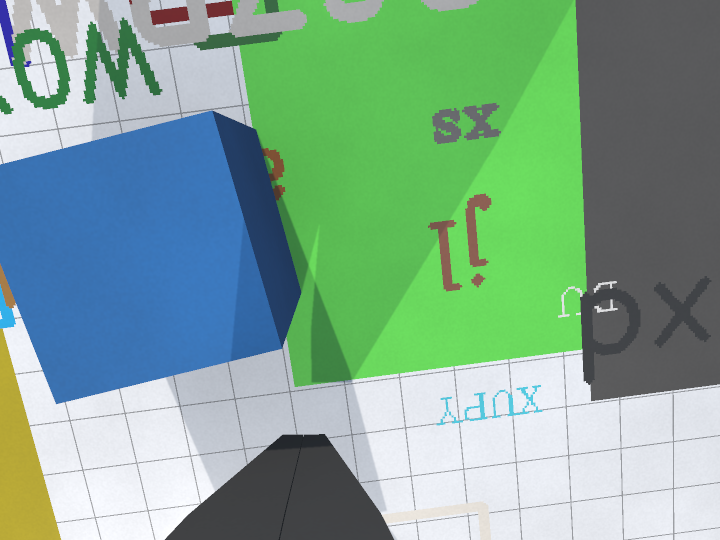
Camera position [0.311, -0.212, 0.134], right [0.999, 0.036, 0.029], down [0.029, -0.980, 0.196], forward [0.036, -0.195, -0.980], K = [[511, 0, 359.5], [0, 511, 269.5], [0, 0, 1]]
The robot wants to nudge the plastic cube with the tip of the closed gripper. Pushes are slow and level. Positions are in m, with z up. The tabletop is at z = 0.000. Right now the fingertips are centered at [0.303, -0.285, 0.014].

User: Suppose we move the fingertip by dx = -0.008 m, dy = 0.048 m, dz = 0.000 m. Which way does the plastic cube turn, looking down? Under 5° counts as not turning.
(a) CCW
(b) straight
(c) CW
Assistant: a
